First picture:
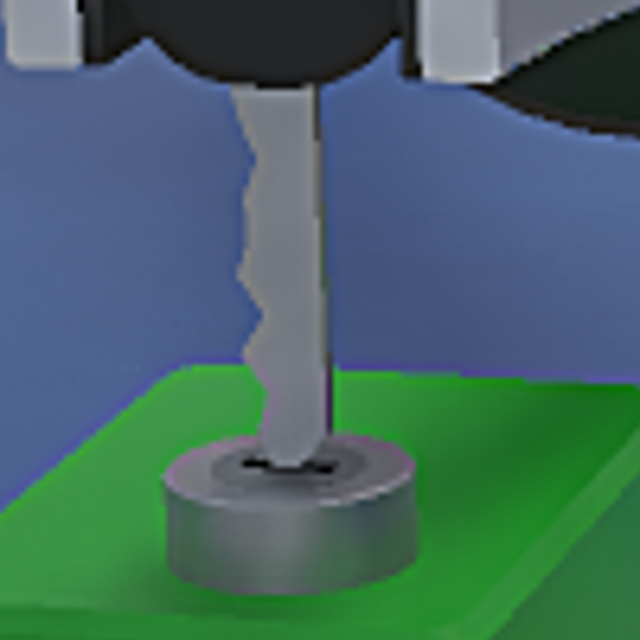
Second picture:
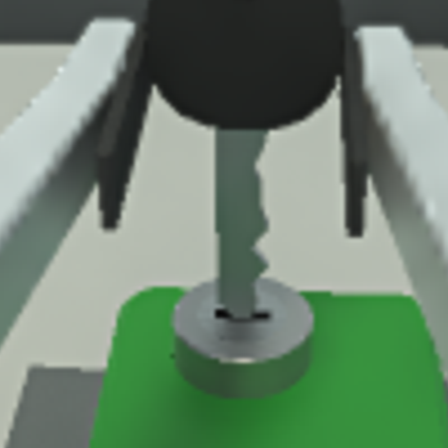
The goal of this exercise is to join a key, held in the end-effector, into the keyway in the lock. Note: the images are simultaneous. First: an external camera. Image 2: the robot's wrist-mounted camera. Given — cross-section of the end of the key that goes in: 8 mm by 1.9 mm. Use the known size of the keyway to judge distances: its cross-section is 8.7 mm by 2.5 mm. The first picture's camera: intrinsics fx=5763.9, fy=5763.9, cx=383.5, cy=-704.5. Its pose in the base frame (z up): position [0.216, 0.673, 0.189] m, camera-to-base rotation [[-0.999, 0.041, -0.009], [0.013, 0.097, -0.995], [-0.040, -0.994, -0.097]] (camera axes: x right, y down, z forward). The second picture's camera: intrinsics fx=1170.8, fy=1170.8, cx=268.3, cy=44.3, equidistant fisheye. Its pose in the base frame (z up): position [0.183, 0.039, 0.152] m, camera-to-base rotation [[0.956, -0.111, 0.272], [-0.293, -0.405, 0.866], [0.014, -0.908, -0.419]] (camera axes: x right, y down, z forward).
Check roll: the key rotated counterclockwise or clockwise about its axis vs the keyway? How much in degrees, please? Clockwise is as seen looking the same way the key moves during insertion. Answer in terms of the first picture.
Can't tell exactly from this view: probably between 15° clockwise and 17° counterclockwise. I'd look again from closer, or from another side.
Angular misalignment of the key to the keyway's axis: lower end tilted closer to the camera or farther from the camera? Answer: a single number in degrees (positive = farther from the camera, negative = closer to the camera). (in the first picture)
0
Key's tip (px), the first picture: (289, 464)
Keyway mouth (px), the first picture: (289, 466)
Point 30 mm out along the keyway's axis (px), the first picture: (275, 131)
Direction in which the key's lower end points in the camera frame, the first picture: [0.04, 0.99, 0.10]
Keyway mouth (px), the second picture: (242, 314)
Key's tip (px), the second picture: (243, 314)
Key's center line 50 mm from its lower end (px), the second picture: (244, 21)
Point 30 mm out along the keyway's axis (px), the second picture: (243, 150)
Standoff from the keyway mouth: 0 mm
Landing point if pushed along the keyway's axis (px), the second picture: (243, 315)
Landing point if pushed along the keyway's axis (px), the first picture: (289, 465)
